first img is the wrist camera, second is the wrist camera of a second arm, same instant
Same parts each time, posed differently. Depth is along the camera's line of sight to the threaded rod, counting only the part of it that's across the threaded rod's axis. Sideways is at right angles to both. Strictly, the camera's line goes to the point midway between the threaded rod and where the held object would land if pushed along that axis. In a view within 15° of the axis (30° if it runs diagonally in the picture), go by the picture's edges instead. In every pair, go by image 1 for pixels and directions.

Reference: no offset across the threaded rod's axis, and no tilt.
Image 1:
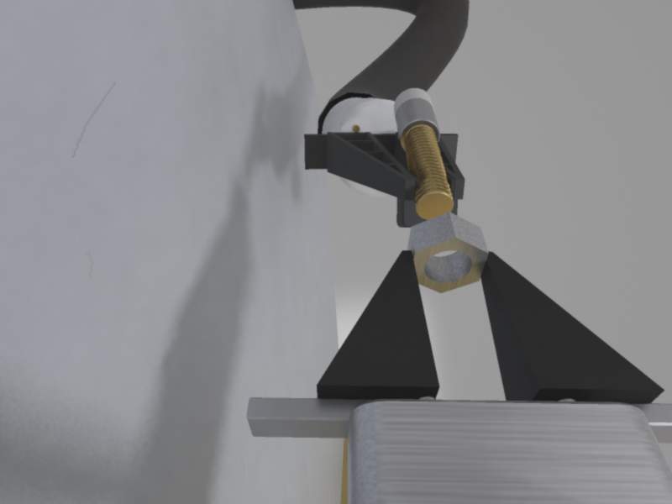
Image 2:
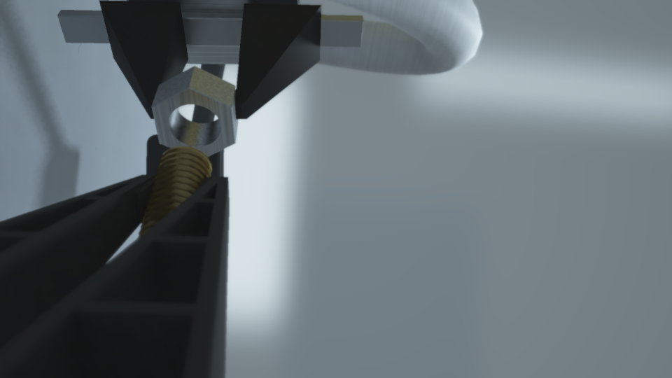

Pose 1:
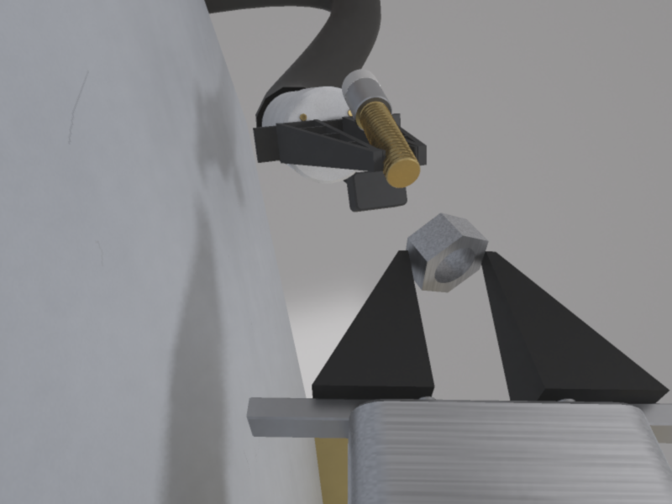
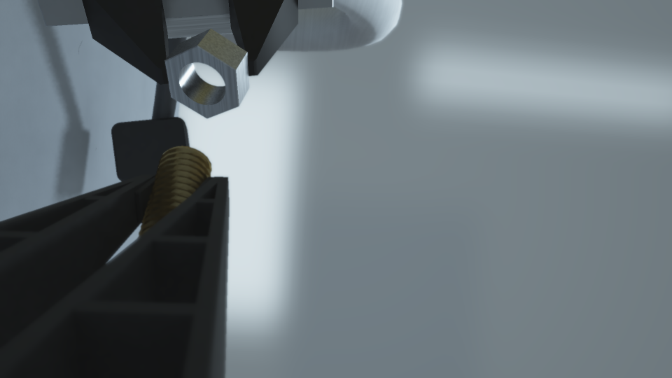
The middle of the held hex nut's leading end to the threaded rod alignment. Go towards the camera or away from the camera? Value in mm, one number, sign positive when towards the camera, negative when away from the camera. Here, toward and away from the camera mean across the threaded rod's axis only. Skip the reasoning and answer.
4
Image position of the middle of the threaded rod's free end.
(403, 174)

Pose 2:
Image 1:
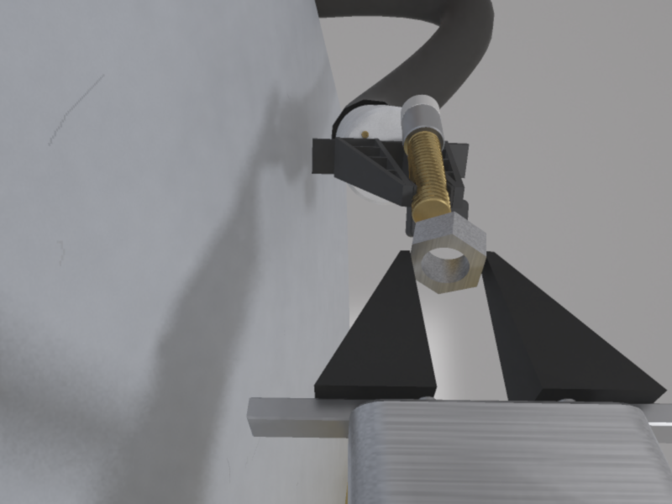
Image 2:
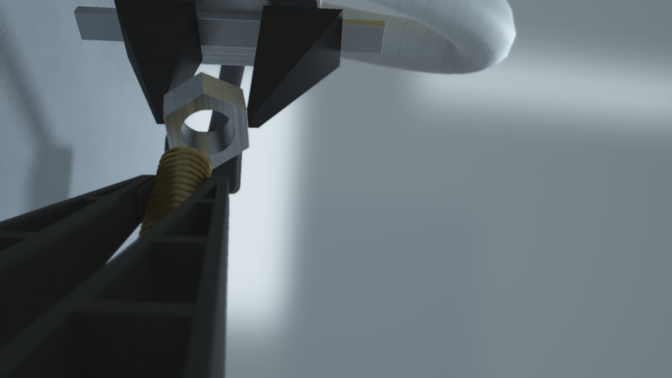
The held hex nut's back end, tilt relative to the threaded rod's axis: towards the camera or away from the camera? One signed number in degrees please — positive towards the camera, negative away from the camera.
5.2
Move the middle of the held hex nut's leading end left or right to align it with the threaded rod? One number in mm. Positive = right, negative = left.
-5
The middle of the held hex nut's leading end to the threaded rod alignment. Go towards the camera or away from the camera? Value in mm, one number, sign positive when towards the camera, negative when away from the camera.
3
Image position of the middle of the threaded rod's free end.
(431, 214)

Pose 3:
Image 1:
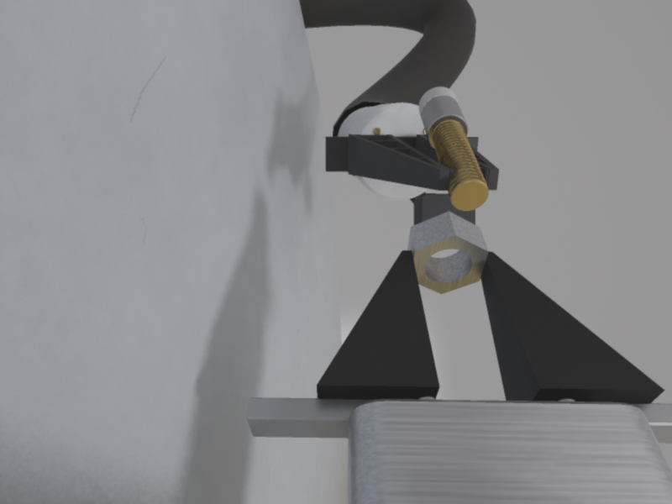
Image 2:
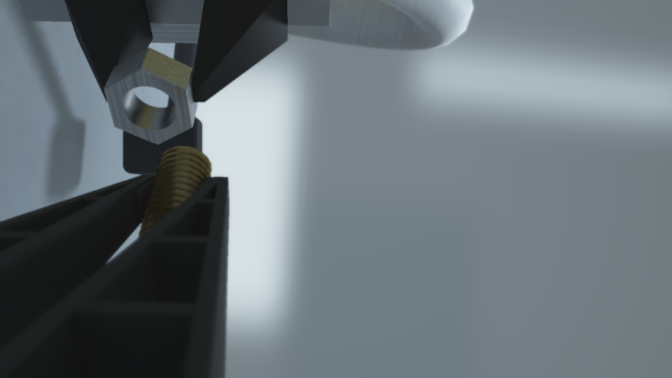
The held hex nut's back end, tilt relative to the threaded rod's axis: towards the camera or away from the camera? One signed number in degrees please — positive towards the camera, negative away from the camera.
0.0
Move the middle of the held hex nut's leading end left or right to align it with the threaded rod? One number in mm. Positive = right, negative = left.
15
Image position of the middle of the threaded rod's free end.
(469, 196)

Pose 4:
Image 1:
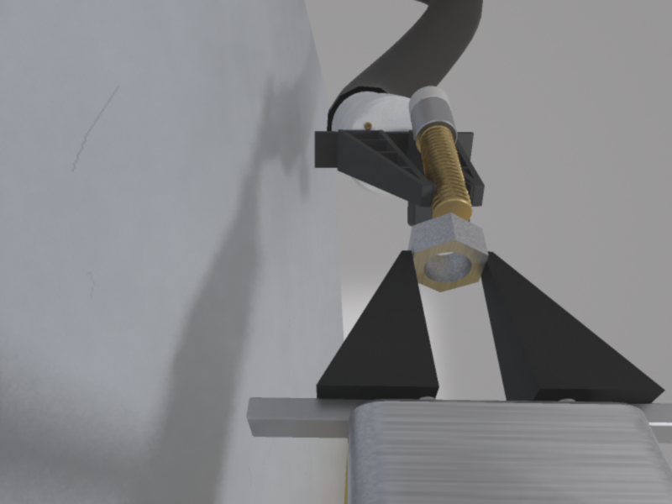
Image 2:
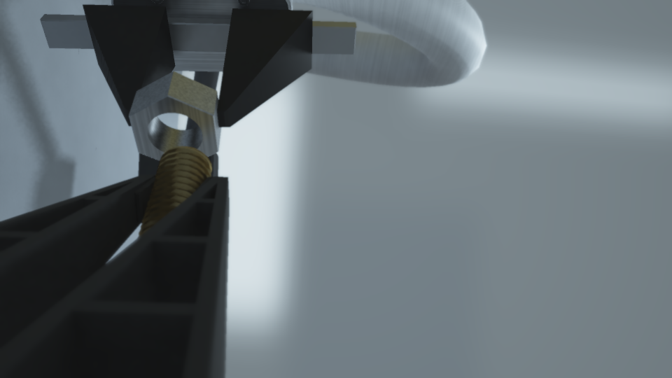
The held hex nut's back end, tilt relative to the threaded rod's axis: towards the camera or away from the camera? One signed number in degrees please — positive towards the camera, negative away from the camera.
-1.1
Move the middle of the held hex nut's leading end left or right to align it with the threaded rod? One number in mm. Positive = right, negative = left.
5
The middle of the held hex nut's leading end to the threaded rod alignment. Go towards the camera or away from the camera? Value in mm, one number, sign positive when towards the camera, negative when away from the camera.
1
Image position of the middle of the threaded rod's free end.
(452, 214)

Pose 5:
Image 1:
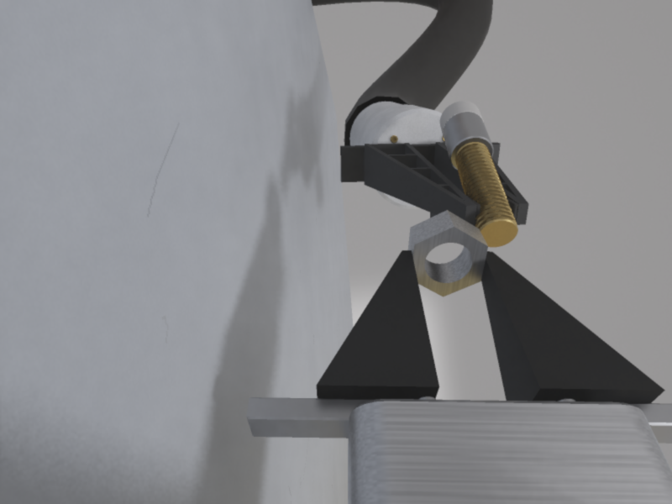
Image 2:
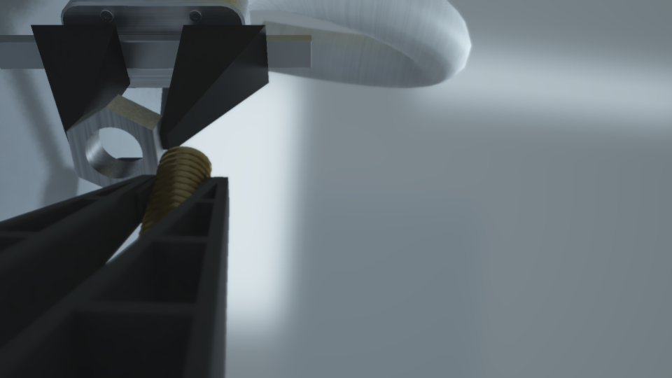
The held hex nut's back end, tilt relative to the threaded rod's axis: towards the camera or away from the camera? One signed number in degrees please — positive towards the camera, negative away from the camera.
15.3
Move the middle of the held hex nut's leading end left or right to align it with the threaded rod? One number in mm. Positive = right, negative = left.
21
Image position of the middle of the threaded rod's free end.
(497, 234)
